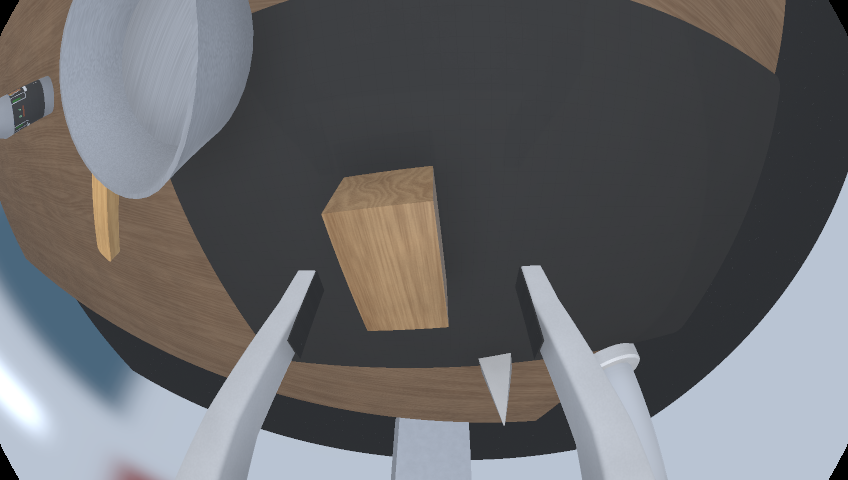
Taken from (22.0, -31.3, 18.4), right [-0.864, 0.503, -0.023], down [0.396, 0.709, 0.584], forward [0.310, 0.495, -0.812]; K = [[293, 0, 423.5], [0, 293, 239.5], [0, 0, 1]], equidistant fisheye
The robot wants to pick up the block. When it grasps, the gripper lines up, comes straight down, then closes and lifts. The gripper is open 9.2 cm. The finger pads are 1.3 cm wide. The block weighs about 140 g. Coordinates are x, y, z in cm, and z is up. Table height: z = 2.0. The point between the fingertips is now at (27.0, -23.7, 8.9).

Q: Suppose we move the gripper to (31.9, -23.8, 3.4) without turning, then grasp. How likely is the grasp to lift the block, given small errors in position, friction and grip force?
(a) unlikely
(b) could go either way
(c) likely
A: a

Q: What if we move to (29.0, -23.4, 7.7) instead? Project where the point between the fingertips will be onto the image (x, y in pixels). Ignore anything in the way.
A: (387, 280)

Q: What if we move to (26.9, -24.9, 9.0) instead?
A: (403, 261)

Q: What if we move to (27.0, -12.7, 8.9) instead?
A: (497, 376)

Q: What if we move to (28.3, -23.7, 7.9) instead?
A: (395, 275)

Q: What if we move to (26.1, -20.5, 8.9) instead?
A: (465, 313)

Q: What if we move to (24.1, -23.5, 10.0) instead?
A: (482, 275)

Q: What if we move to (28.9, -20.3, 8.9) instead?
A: (419, 331)
